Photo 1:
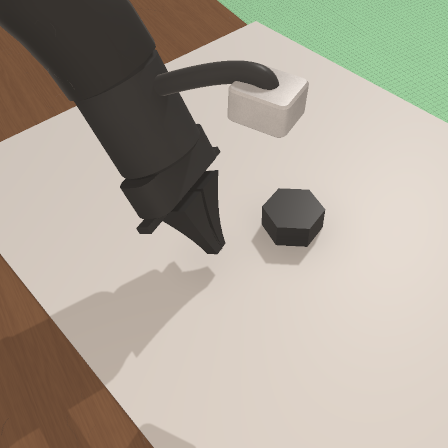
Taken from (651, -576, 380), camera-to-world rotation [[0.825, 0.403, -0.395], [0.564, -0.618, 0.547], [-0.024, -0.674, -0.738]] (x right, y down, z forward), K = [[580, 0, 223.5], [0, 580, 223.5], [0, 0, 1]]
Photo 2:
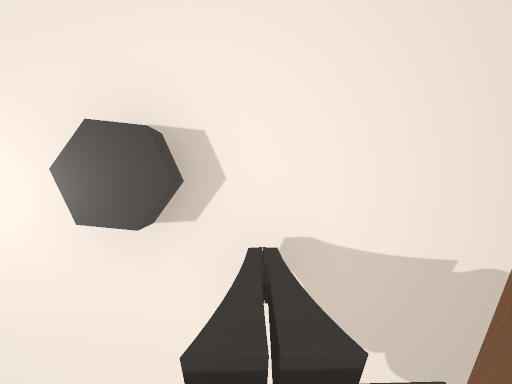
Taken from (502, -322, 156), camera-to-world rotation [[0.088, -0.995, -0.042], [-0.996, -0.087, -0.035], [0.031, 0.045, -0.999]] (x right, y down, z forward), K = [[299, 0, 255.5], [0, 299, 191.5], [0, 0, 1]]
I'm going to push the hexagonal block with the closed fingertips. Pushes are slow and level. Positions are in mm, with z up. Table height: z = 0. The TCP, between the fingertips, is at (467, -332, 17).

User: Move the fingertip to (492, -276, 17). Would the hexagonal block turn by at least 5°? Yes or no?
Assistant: No
